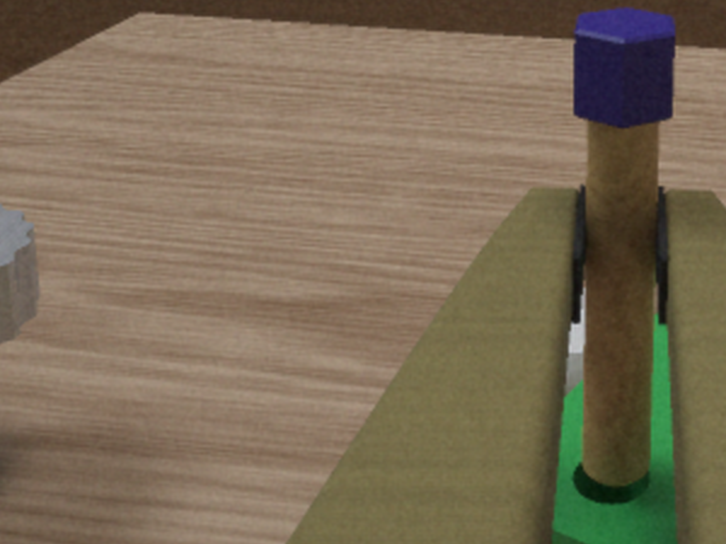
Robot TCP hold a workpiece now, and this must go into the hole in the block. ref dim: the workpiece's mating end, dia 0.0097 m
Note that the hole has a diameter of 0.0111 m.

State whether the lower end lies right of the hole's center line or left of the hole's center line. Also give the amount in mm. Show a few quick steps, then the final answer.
Lower end at (616, 469), hole at (611, 477)
Gap along the axis ≈ 1.5 mm
Pushed straight in, it lands at (615, 478)
Its miss has a component of 4.4 px right
Scale that way ≈ 6.99 px/mm
Offset = 4.4 / 6.99 = 0.6 mm
Answer: 0.6 mm right
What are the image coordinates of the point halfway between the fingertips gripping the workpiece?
(621, 214)
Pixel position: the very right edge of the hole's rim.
(650, 477)
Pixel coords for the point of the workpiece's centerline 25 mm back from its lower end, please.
(619, 310)
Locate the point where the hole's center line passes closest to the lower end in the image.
(611, 467)
